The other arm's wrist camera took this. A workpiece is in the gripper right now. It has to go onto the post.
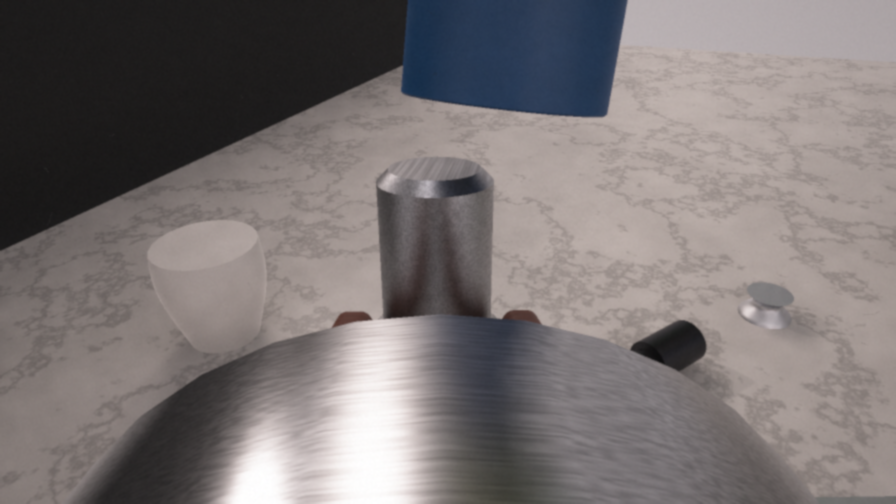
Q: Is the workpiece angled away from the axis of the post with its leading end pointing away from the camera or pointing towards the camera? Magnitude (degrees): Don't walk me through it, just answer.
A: 6° towards
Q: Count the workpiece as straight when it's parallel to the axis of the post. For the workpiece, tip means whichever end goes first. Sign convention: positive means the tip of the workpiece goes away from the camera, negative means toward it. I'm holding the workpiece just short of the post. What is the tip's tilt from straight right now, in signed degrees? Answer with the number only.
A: -6
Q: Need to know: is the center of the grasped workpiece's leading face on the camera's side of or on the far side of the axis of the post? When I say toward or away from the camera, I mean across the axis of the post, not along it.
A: Camera's side
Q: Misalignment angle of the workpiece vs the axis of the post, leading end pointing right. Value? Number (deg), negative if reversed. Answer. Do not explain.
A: -6
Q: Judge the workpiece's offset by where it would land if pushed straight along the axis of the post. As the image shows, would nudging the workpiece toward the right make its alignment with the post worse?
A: Yes
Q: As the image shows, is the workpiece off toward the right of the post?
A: Yes
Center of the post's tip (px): (434,167)
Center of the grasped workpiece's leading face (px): (502,104)
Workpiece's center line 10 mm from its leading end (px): (512,32)
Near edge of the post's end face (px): (432,180)
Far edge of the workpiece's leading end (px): (497,98)
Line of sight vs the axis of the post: 75°
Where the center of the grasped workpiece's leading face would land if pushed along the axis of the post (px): (500,172)
